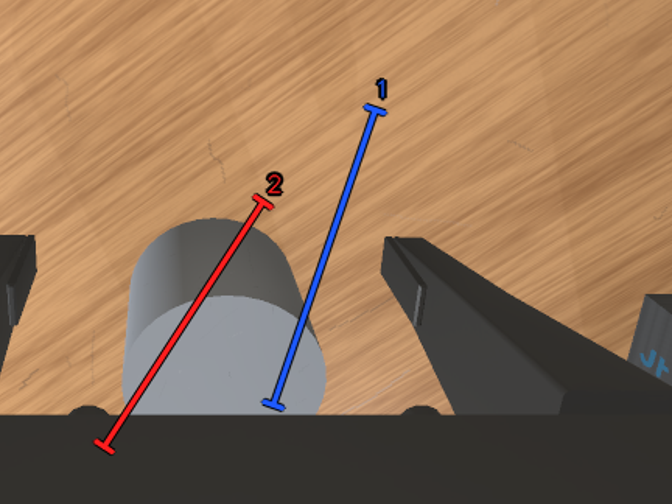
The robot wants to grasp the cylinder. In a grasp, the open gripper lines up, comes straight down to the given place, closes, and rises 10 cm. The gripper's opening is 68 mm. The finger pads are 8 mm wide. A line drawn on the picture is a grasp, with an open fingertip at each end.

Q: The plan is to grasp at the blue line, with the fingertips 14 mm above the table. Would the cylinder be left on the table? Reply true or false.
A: true
